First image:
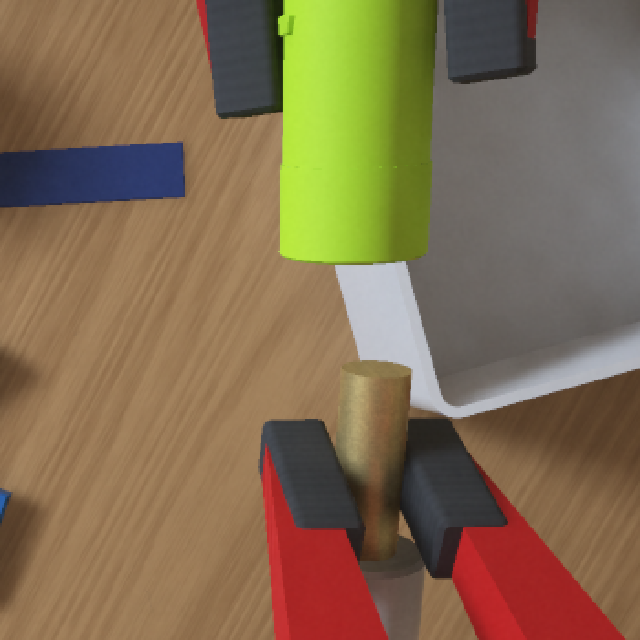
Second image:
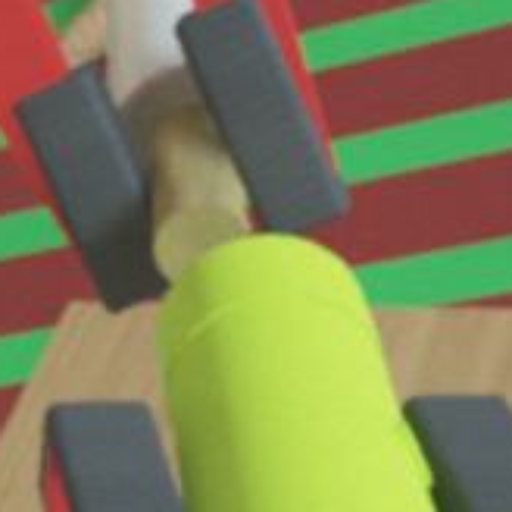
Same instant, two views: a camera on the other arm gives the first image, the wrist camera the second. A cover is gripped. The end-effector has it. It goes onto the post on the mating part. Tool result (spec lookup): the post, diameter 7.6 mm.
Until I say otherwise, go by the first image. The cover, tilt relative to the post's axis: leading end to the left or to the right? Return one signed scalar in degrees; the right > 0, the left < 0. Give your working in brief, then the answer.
Leading end at (352, 253)
20 mm back along its center line: (358, 58)
If it were straight, that would be at (366, 58)
The difference has a component of 7.8 px to the left
At about 9.98 px/mm, that's 7.8 / 9.98 = 0.8 mm
Its rear end leans asin(0.8 / 20) = 2° that way, so its leading end points to the right
So: 2

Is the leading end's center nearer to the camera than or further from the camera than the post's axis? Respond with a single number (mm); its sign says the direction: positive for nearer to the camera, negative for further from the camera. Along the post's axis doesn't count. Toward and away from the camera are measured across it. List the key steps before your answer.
The first image: leading end at (352, 253), post at (376, 368)
The second image: leading end at (259, 328), post at (202, 248)
Let g be the gap along the axis, d the offset away from the first image's camera, and s the offset to the right in the first image
s ≈ -3.5 mm
In the first image it looks 12.2 mm out along the axis: 0.97 g + 0.24 d = 12.2
In the second image it looks 6.6 mm out along the axis: 0.44 g + 0.9 d + 0.03 s = 6.6
Solving: g = 12.2 mm, d = 1.5 mm
So: -1.5

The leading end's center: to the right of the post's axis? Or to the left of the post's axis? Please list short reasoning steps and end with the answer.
Leading end at (352, 253), post at (376, 368)
Gap along the axis ≈ 12.3 mm
Pushed straight on, it lands at (344, 363)
Its miss has a component of 32.5 px to the left
Scale that way ≈ 9.27 px/mm
Offset = 32.5 / 9.27 = 3.5 mm
So: Left

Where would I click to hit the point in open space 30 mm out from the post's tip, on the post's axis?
(399, 82)

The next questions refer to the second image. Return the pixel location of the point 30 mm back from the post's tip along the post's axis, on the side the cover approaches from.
(224, 442)

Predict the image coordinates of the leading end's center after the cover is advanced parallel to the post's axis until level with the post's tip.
(248, 256)

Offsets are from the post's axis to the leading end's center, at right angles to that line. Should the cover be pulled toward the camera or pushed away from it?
pulled

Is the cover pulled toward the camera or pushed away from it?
pushed
